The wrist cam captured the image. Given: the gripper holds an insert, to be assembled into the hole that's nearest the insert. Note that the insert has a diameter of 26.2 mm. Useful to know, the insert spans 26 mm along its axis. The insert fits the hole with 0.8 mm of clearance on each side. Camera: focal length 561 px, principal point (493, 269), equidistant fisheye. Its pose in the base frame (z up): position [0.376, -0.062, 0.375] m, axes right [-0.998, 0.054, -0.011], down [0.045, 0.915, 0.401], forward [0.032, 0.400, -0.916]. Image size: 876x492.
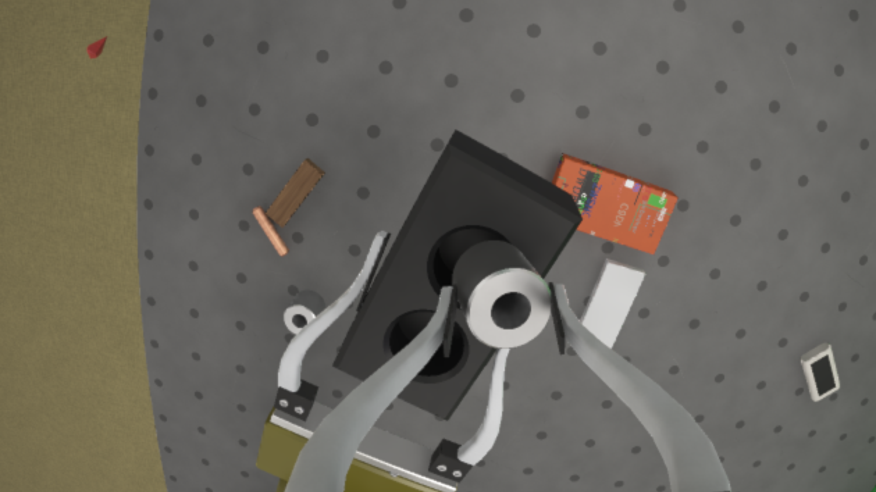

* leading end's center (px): (491, 277)
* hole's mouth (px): (473, 269)
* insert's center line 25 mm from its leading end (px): (509, 308)
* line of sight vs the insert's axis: 26°
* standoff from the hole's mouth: 3.2 mm
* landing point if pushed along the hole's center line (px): (491, 273)

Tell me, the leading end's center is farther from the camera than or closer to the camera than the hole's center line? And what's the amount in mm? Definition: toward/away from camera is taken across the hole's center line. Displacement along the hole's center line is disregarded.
farther, 1.1 mm

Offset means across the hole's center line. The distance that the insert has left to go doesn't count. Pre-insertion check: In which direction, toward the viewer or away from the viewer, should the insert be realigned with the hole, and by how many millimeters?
Toward the viewer, 1.1 mm

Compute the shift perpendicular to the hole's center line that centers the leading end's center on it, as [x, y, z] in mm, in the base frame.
[5.9, -1.9, 0.0]

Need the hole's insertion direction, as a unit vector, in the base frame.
[0.01, 0.01, -1.00]

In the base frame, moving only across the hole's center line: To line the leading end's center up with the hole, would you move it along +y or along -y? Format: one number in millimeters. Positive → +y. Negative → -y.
-1.9

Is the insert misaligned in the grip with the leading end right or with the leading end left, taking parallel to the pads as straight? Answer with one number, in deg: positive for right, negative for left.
-13

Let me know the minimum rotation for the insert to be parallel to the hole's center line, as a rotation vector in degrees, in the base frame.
[-1, 13, 0]

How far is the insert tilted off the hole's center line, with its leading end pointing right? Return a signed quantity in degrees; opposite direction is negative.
-13

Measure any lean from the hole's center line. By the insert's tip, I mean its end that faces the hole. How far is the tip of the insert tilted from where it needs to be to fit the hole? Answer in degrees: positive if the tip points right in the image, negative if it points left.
-13°
